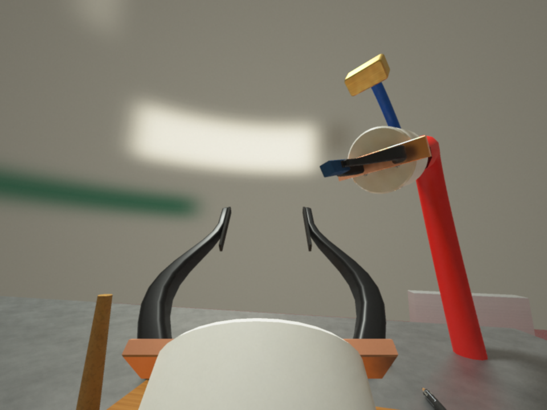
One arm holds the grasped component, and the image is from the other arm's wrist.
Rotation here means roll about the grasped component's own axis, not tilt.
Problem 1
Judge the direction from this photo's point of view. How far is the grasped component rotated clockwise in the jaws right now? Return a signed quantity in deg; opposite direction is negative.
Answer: -10.6
